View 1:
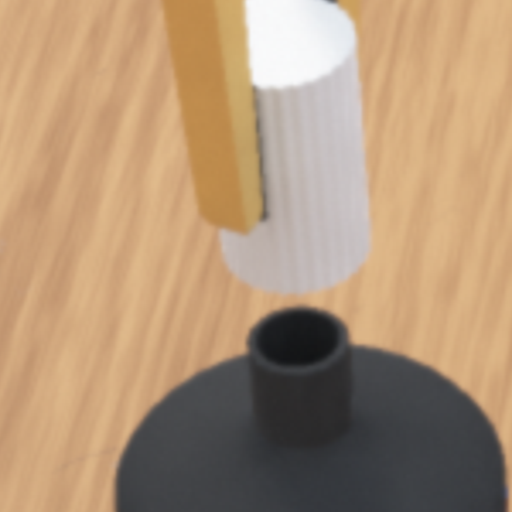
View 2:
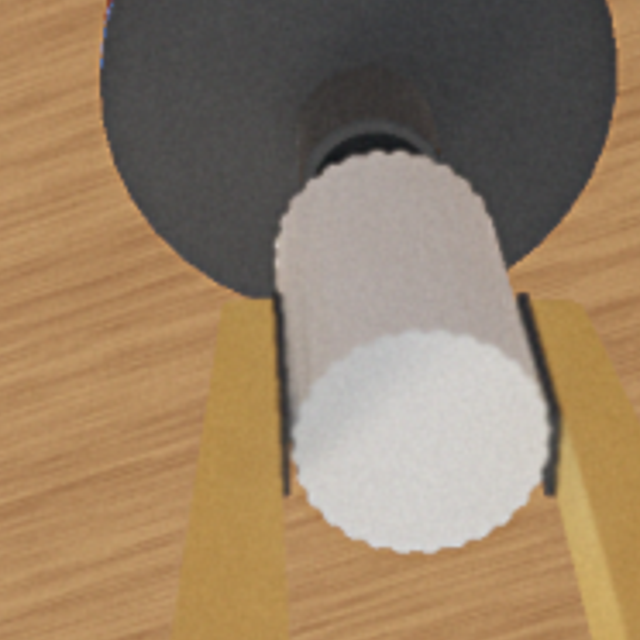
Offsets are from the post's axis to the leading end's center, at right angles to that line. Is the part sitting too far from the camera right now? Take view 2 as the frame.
No
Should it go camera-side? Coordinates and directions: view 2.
No.
